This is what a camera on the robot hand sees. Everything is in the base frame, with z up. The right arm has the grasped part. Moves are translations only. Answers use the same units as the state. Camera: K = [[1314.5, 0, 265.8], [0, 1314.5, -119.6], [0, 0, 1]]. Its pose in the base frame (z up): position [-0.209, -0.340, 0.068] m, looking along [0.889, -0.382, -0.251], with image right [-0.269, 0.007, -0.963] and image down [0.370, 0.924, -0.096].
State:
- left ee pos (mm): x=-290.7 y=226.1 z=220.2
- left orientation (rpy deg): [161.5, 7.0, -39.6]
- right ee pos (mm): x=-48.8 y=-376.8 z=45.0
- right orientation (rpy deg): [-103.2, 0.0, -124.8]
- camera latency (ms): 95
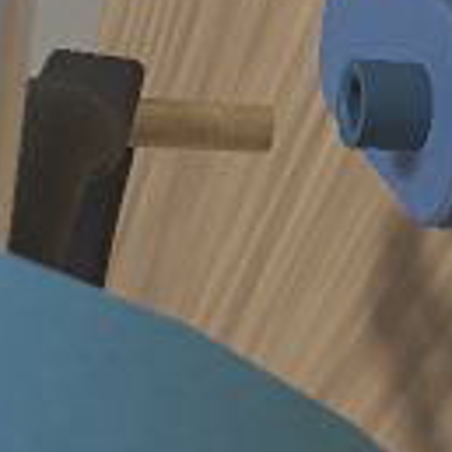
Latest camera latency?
95 ms
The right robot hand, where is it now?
x=-48.8 y=-376.8 z=45.0
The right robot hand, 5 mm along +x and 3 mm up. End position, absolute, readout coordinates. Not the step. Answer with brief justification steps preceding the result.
Now at x=-48.8 y=-376.8 z=45.0
Move by x=5.0 y=0.0 z=3.0
x: -48.8 + 5.0 = -43.8
y: -376.8 + 0.0 = -376.8
z: 45.0 + 3.0 = 48.0
So: x=-43.8 y=-376.8 z=48.0
